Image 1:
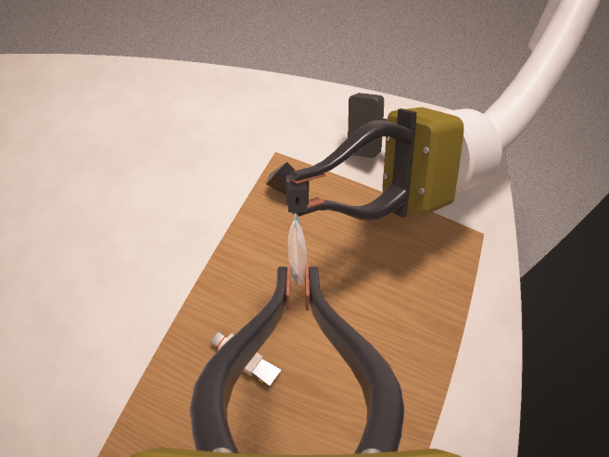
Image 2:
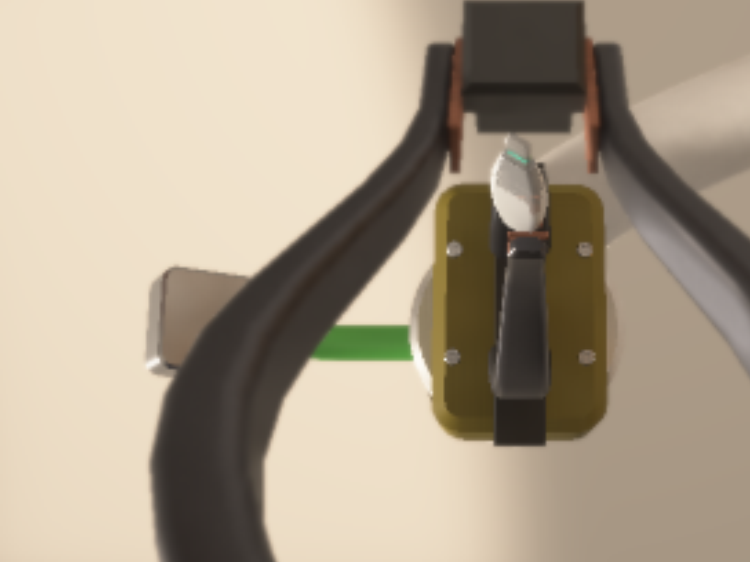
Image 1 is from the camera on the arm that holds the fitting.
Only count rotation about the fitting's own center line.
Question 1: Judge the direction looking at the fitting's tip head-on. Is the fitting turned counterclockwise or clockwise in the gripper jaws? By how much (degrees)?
clockwise, 32°
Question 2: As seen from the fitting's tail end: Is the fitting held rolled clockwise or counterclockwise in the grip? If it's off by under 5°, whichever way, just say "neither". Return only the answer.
counterclockwise
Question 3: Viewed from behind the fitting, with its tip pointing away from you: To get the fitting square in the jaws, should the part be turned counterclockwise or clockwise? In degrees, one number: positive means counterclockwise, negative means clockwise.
-32
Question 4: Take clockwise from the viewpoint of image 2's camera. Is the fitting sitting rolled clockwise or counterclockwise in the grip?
clockwise
